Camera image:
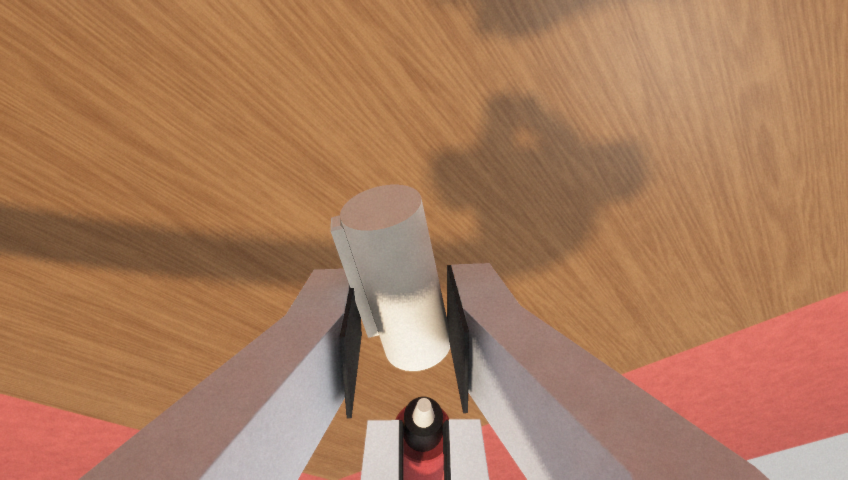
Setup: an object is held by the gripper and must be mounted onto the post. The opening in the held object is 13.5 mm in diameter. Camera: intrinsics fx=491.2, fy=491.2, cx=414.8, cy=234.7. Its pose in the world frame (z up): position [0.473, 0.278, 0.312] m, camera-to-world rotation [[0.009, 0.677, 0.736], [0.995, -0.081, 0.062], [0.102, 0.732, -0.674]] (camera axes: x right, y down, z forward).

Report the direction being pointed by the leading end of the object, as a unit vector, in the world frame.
[0.96, 0.16, 0.23]
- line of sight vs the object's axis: 43.4 deg
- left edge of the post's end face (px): (417, 404)

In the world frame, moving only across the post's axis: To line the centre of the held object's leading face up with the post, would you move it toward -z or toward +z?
+z
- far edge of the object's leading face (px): (421, 320)
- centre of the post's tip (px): (424, 405)
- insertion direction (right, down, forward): [0.00, 0.59, 0.81]
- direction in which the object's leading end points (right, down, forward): [0.19, 0.80, 0.56]

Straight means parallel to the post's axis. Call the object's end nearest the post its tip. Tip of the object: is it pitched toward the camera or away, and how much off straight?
Toward, 18.4°

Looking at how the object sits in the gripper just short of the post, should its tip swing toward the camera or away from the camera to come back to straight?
Its tip should swing 18.4° away from the camera.

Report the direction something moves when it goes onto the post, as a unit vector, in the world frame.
[0.99, 0.00, -0.11]
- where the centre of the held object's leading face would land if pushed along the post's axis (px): (417, 388)
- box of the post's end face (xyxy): [417, 398, 431, 412]

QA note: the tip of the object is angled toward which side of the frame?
Right

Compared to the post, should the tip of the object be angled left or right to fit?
Left.

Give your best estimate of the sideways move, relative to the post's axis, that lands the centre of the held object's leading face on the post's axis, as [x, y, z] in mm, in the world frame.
[0.6, 1.4, 4.8]
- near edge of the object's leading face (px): (414, 371)

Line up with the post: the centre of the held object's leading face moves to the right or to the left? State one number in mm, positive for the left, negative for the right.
-2

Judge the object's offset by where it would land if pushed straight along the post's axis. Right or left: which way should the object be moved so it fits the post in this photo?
right
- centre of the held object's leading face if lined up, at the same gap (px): (426, 363)

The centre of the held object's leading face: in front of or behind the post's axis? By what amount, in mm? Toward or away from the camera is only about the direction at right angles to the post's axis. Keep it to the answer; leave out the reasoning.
behind, 5 mm

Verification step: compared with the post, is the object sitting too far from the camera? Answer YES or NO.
YES
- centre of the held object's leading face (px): (418, 344)
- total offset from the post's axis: 5 mm
